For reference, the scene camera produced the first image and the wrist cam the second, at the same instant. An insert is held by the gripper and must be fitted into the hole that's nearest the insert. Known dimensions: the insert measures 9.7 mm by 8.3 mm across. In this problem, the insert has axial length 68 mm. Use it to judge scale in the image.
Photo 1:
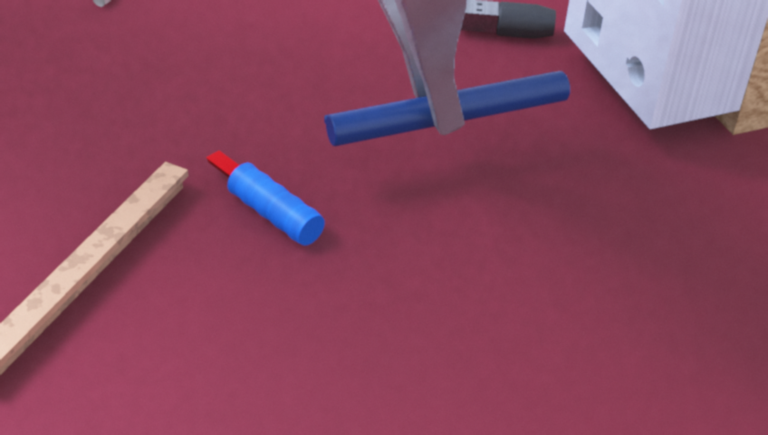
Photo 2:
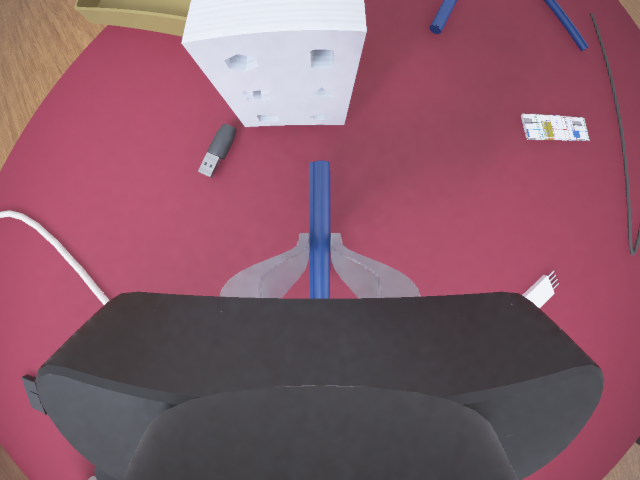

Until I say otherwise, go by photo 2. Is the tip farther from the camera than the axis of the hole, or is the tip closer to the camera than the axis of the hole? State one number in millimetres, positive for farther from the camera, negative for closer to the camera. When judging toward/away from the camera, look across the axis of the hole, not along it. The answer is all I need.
0.0
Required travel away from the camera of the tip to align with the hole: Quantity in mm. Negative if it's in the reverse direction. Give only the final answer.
0.0
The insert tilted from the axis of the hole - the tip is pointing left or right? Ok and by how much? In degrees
0°
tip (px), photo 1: (563, 85)
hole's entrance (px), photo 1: (636, 71)
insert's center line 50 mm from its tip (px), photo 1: (394, 118)
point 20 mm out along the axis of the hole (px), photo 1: (573, 83)
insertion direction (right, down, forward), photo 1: [0.94, -0.21, 0.29]
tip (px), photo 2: (321, 162)
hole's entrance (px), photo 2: (321, 117)
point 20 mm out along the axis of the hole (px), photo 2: (321, 156)
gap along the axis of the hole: 23.0 mm
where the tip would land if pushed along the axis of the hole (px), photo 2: (321, 117)
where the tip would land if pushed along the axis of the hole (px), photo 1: (636, 71)
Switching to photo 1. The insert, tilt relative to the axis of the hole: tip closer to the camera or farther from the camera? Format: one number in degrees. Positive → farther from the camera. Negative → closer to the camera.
0
